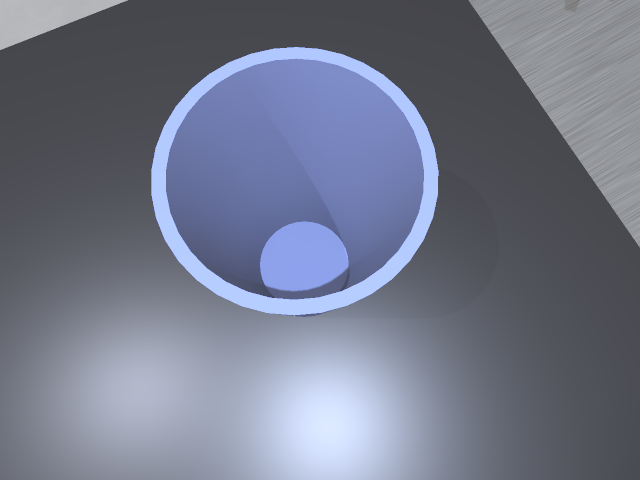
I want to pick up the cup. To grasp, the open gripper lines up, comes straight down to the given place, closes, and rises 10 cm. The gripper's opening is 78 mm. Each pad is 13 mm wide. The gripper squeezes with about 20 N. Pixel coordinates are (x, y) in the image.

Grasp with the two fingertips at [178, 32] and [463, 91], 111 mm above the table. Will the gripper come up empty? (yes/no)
yes
